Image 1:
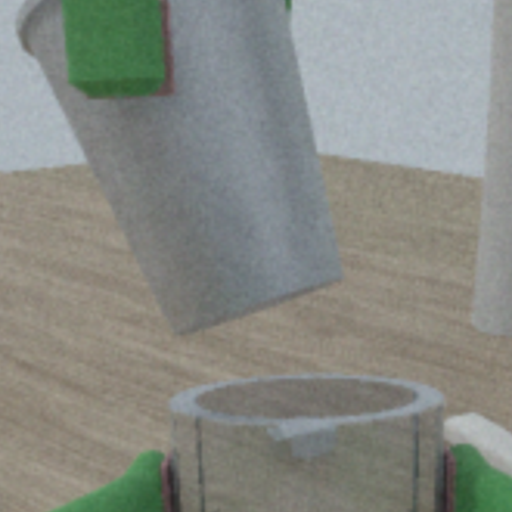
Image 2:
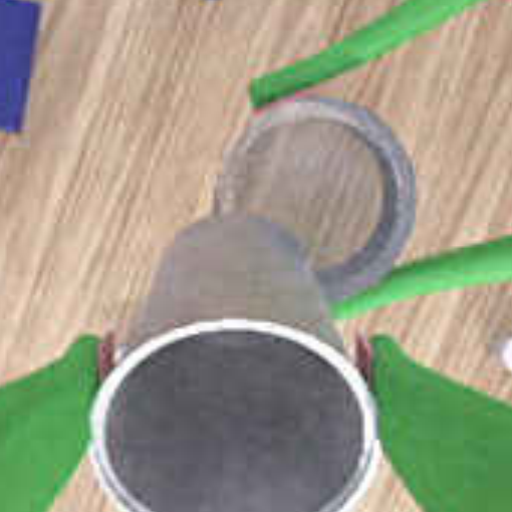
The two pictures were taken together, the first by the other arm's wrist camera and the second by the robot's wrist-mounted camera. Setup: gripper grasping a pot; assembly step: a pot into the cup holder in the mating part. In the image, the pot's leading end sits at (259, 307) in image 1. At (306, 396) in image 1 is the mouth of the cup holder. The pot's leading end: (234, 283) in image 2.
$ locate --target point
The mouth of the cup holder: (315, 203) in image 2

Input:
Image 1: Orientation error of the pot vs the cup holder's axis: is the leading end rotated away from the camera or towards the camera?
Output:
Towards

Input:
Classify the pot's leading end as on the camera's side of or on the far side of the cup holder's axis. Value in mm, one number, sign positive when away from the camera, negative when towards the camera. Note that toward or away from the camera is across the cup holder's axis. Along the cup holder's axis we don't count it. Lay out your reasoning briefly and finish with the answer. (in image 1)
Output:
Leading end at (259, 307), cup holder at (306, 396)
Gap along the axis ≈ 14.0 mm
Pushed straight in, it lands at (262, 375)
Its miss has a component of 21.8 px away from the camera
Scale that way ≈ 0.86 px/mm
Offset = 21.8 / 0.86 = 25.3 mm
So: 25.3

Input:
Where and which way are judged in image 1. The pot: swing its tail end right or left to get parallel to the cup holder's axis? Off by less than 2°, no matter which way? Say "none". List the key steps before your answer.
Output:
Leading end at (259, 307)
50 mm back along its center line: (174, 63)
If it were straight, that would be at (249, 42)
The difference has a component of 78.5 px left
At about 5.17 px/mm, that's 78.5 / 5.17 = 15.2 mm
Its tail end leans asin(15.2 / 50) = 18° that way, so its leading end points right
So: Right
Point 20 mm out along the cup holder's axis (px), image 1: (304, 285)
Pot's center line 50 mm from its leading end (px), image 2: (234, 405)
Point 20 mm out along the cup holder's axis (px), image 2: (323, 210)
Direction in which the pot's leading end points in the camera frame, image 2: [-0.02, -0.57, 0.82]
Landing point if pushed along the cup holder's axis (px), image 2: (234, 274)
